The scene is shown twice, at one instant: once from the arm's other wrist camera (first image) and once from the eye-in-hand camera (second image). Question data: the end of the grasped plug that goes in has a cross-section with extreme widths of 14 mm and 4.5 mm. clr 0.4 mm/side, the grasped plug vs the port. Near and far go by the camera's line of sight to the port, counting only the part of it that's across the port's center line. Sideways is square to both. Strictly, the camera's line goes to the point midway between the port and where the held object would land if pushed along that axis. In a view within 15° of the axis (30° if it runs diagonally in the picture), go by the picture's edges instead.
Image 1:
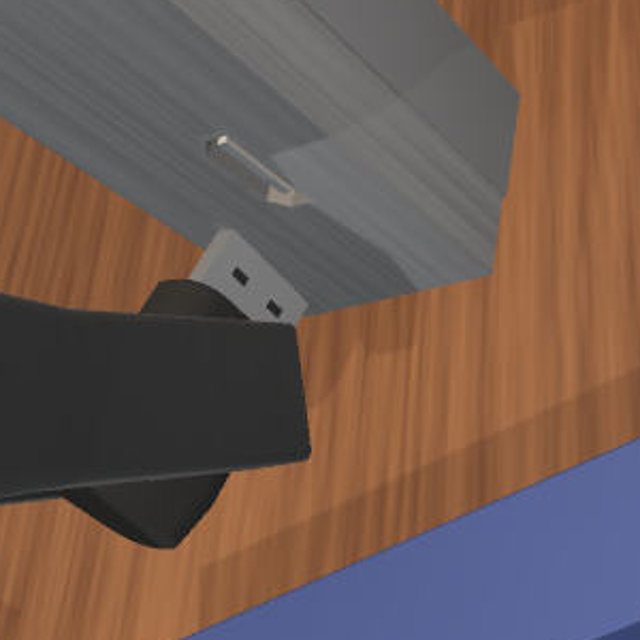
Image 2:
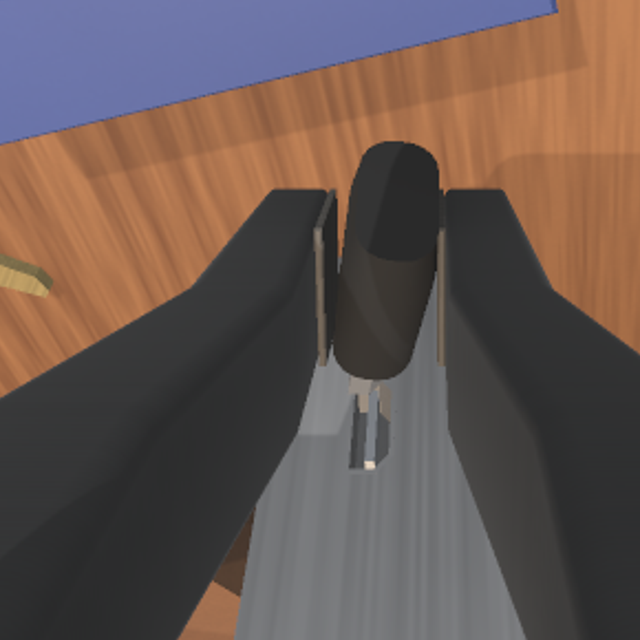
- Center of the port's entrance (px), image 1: (253, 174)
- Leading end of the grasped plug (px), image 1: (260, 267)
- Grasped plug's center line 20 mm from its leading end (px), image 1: (181, 400)
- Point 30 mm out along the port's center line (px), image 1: (198, 390)
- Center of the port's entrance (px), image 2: (371, 421)
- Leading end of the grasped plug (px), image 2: (368, 346)
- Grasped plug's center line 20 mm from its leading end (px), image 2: (383, 271)
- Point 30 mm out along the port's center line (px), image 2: (360, 276)
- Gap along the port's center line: 11 mm
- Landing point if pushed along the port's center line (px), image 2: (371, 396)
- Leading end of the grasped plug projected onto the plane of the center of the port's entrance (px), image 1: (278, 192)
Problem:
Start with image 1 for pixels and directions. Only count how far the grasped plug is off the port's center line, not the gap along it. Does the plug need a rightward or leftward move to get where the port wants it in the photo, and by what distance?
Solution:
Leftward, 3 mm
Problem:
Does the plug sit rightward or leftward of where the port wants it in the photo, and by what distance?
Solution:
Rightward, 3 mm
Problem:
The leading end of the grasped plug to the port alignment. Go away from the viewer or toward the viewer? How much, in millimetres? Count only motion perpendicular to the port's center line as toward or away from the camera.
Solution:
Toward, 2 mm
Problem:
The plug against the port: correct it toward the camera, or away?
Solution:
toward the camera
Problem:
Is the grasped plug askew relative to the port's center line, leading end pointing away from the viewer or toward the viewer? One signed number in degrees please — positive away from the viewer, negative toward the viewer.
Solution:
1
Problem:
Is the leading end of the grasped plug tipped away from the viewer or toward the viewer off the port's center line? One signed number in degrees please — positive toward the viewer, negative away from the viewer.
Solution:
-1
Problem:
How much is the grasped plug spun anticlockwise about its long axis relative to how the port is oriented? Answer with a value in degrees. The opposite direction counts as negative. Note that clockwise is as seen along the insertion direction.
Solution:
0
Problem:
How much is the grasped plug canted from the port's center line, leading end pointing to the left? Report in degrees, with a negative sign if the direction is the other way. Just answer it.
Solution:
-14
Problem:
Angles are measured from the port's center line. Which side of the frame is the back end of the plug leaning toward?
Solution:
Left
